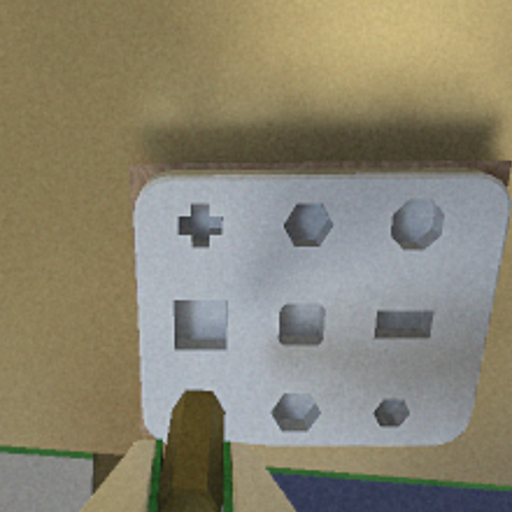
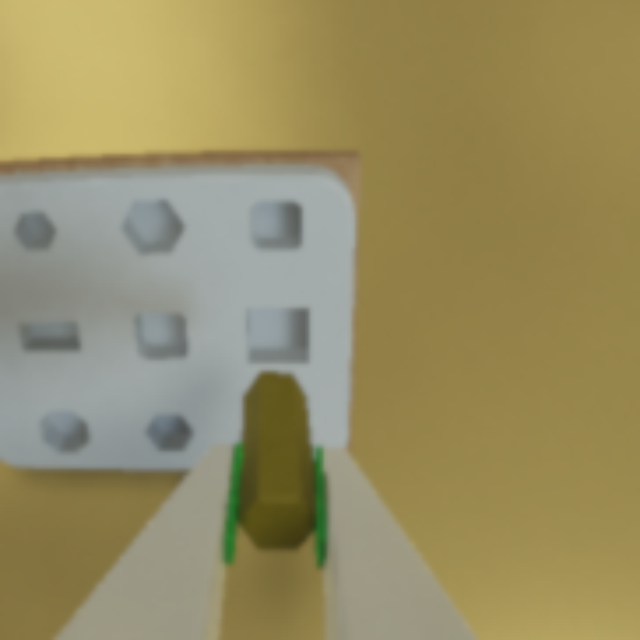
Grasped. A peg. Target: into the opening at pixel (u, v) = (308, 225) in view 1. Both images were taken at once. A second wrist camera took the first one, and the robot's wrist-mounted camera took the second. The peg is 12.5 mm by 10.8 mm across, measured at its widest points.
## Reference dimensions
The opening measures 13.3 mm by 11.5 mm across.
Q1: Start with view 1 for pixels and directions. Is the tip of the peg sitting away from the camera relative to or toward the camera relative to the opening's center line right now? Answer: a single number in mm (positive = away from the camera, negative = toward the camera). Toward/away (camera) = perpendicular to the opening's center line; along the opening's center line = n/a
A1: +27.4
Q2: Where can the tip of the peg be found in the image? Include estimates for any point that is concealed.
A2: [198, 409]
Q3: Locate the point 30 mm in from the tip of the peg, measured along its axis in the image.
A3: [191, 480]
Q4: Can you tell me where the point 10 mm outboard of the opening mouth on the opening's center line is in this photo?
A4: [313, 234]
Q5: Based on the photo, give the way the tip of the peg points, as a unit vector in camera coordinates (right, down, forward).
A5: [0.06, -0.45, 0.89]
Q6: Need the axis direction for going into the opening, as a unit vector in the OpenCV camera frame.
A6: [0.03, -0.44, 0.90]
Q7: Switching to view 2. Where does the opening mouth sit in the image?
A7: [169, 432]
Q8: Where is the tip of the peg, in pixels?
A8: [275, 393]
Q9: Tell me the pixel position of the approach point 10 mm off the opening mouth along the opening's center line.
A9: [164, 454]
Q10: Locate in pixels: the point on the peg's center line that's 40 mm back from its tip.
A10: [278, 520]
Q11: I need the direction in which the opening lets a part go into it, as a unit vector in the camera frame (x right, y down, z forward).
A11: [0.03, -0.49, 0.87]
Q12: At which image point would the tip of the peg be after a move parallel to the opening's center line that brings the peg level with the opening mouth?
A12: [278, 311]
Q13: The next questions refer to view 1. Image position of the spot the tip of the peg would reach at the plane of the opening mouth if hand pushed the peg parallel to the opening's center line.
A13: [200, 346]
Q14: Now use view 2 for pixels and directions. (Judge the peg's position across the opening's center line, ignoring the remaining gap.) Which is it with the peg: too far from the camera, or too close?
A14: Too close to the camera, 39.1 mm.
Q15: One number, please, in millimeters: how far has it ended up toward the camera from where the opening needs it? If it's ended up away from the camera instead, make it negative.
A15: +39.1 mm
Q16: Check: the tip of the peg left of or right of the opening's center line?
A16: Right
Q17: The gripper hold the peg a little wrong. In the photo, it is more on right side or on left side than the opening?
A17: Right side
